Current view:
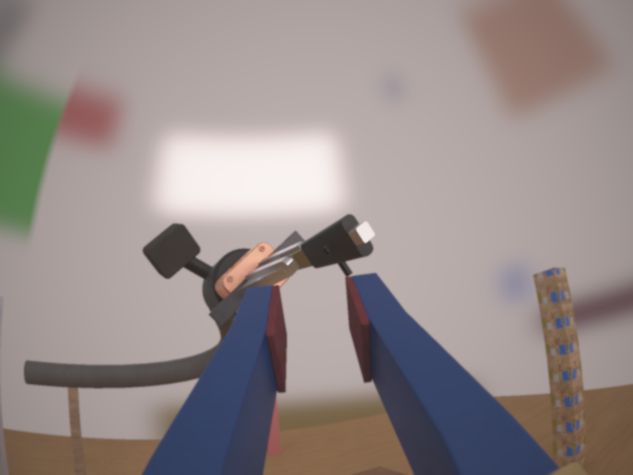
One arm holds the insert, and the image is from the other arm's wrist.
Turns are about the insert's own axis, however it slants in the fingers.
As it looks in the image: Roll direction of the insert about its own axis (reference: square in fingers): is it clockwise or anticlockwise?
Clockwise
